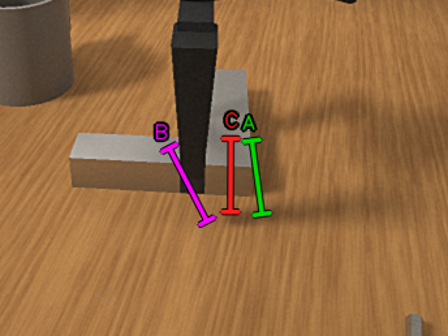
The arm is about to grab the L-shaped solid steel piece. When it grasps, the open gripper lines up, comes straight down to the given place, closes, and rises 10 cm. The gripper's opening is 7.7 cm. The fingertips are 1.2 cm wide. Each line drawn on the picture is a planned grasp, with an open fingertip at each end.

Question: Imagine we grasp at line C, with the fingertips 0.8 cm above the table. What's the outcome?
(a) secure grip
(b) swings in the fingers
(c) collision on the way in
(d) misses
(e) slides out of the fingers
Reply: c
